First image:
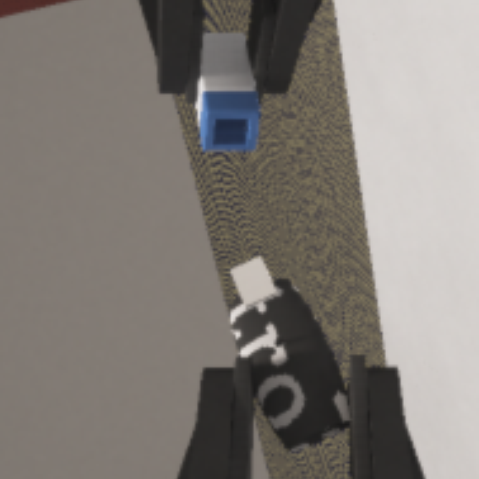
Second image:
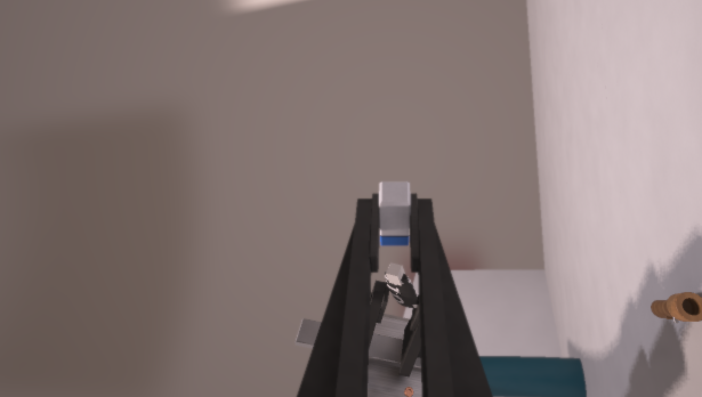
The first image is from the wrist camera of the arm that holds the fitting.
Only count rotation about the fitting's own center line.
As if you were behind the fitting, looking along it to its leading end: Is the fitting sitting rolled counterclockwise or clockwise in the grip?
Counterclockwise
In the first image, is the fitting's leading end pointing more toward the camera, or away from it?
Away
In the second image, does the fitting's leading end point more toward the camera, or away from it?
Toward
